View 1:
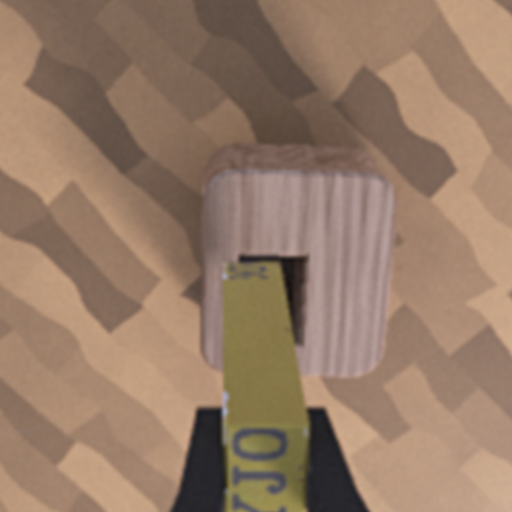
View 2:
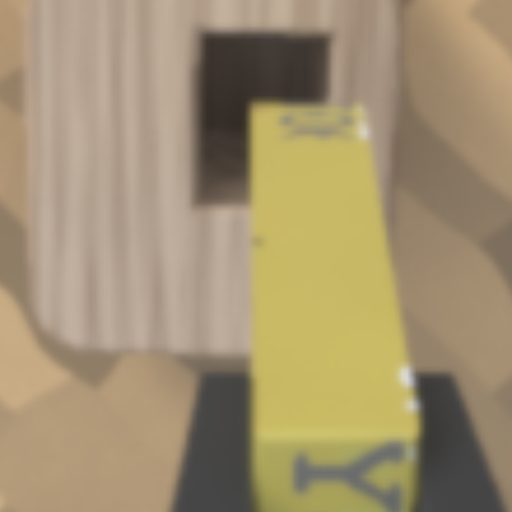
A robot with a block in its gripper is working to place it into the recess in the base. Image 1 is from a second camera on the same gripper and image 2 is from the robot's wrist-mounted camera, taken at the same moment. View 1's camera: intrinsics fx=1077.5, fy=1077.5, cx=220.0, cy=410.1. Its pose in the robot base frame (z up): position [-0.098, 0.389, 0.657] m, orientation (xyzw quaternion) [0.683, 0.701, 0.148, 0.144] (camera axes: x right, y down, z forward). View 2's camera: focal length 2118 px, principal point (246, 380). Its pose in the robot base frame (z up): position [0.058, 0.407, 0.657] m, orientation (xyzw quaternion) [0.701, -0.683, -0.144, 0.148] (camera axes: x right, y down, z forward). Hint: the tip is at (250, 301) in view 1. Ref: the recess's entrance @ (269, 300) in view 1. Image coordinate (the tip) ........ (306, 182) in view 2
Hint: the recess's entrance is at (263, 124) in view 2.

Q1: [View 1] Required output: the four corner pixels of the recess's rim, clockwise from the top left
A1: (238, 255), (305, 256), (300, 344), (235, 343)
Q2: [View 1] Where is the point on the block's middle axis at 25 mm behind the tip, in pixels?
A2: (253, 338)
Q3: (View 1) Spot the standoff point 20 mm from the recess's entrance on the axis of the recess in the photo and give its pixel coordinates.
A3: (273, 328)
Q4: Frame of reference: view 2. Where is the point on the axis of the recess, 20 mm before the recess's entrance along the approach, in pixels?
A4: (264, 176)
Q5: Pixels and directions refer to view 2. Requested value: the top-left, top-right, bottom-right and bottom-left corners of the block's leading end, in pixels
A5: (256, 108), (357, 108), (354, 254), (255, 254)
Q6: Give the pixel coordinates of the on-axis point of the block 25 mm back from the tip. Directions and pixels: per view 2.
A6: (312, 257)
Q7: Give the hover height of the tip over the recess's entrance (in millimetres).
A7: 11.6
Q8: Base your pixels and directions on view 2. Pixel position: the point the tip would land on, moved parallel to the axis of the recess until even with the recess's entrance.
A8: (303, 152)
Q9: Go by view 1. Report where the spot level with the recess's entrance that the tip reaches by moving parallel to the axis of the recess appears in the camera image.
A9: (249, 286)
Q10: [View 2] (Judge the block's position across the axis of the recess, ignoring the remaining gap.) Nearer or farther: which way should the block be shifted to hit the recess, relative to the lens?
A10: Nearer
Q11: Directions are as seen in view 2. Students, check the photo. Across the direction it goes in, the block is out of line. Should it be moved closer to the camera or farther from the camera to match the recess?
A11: Closer
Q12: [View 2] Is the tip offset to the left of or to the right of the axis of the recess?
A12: Right
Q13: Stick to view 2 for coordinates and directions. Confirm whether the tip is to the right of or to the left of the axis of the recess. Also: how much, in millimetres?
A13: 4.7 mm right
